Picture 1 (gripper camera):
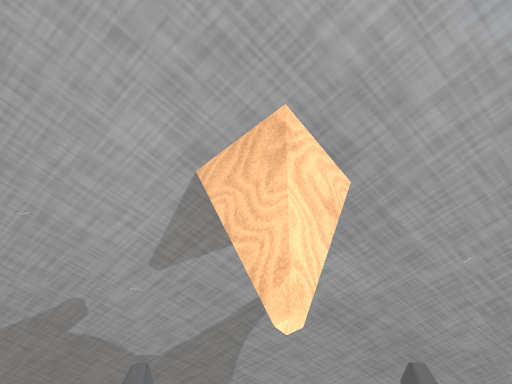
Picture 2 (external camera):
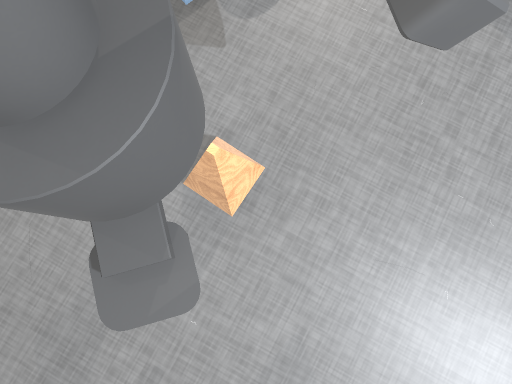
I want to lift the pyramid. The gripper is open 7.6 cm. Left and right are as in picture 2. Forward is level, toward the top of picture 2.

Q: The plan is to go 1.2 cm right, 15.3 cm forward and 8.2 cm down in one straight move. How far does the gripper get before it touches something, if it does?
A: About 4.3 cm
